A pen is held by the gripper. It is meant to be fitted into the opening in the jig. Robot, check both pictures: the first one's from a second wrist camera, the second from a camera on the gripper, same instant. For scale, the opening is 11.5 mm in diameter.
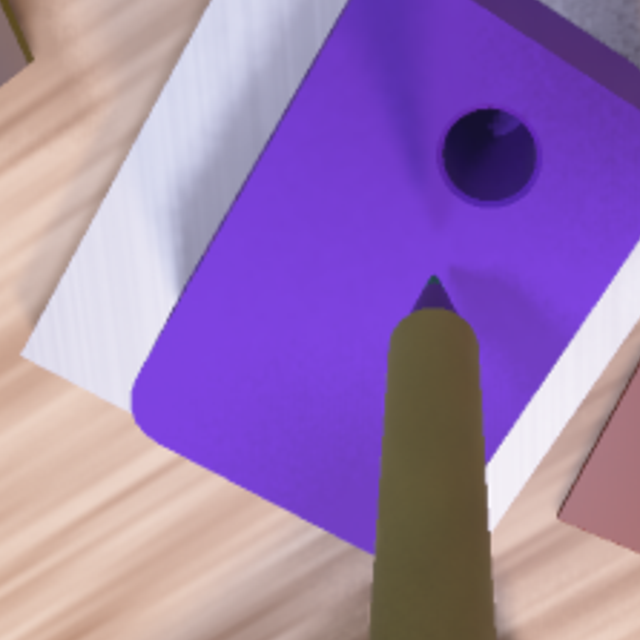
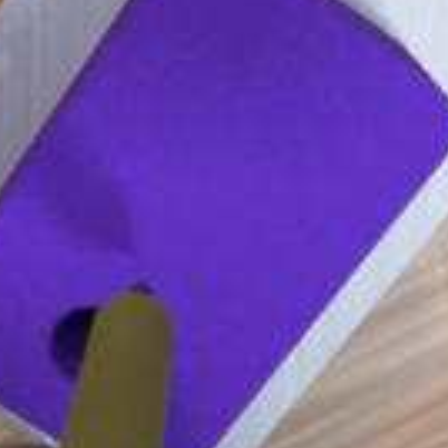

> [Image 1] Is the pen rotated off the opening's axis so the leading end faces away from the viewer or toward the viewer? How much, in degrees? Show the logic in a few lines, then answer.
If it were straight, the pen would be seen about 19° from end-on
It's seen about 20° from end-on
Its rear end leans 20 - 19 = 1° away from the viewer, so its leading end points toward the viewer
Final answer: 1° toward
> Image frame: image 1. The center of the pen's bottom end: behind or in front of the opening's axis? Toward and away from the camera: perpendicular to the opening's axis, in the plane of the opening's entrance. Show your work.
Image 1: leading end at (434, 278), opening at (489, 156)
Image 2: leading end at (143, 282), opening at (91, 348)
Let g be the gap along the axis, d the offset away from image 1's camera, and s the offset to the right in image 1
s ≈ -5.9 mm
In image 1 it looks 14.4 mm out along the axis: 0.25 g + 0.97 d + 0.06 s = 14.4
In image 2 it looks -9.7 mm out along the axis: 0.34 g - 0.94 d + 0.04 s = -9.7
Solving: g = 8.3 mm, d = 13.1 mm
Final answer: behind
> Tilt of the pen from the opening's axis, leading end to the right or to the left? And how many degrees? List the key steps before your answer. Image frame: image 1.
Leading end at (434, 278)
50 mm back along its center line: (433, 465)
If it were straight, that would be at (417, 451)
The difference has a component of 16.6 px to the right
At about 10.89 px/mm, that's 16.6 / 10.89 = 1.5 mm
Its rear end leans asin(1.5 / 50) = 2° that way, so its leading end points to the left
Final answer: 2° left
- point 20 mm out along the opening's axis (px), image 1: (489, 202)
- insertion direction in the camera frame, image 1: [-0.08, -0.45, 0.89]
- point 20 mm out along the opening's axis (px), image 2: (82, 400)
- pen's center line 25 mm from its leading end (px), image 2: (132, 338)
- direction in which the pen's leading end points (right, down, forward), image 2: [0.10, -0.39, 0.92]
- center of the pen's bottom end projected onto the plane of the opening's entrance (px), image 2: (144, 264)
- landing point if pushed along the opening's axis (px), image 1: (436, 256)
